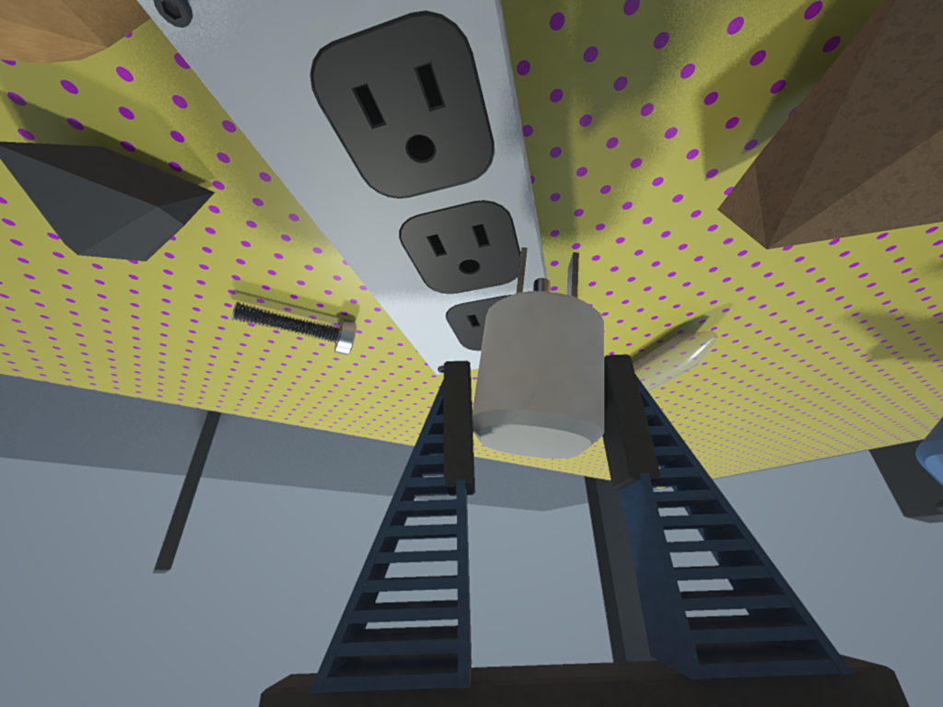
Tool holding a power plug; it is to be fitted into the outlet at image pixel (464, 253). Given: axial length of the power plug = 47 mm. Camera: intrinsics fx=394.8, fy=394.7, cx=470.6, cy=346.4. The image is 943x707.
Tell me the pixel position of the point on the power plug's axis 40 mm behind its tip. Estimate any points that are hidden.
[534, 413]
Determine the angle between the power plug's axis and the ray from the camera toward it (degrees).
53°
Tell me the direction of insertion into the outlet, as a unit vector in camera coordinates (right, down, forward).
[-0.02, -0.86, 0.51]
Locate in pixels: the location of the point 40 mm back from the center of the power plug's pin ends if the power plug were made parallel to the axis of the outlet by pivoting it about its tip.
[565, 409]
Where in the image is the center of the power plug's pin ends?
[545, 268]
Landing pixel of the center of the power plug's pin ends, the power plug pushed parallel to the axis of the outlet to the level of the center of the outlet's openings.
[541, 244]
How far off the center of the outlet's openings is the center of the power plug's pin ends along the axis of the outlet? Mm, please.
9 mm
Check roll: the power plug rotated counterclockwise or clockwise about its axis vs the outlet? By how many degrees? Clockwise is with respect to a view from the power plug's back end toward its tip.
Clockwise, 15°
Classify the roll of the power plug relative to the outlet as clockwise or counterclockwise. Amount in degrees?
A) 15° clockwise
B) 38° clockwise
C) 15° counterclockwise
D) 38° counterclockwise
A
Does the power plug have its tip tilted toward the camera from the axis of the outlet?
Yes
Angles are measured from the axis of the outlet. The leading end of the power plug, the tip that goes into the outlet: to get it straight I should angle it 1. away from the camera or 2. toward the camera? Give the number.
1
